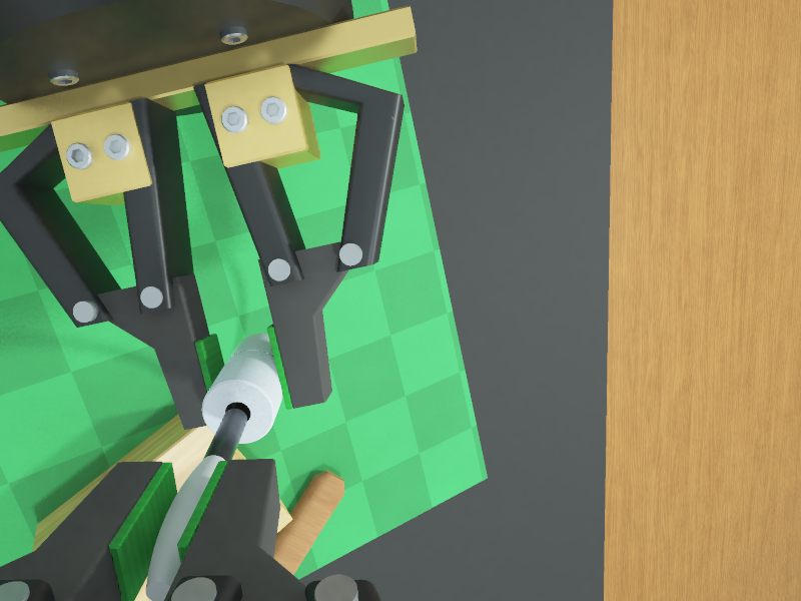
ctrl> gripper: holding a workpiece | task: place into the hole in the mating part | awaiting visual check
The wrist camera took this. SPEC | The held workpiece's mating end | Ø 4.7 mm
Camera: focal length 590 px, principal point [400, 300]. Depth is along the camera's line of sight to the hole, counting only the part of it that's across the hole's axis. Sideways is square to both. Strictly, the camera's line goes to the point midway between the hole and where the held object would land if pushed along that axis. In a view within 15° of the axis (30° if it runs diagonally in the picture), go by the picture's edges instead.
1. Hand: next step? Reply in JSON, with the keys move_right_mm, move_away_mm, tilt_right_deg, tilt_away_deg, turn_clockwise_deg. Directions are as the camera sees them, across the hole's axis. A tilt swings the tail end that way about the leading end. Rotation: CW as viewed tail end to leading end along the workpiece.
{"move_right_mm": -0.1, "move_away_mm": -0.2, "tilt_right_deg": -1, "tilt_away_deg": 1, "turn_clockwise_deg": 0}
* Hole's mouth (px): [237, 413]
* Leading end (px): [235, 418]
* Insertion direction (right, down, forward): [-0.01, -0.32, 0.95]
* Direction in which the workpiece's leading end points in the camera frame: [-0.04, -0.32, 0.95]
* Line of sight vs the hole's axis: 33°
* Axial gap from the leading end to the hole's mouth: 1.7 mm
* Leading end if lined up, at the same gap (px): [235, 417]
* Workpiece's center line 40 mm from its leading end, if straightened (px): [160, 570]
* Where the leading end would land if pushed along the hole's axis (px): [238, 414]
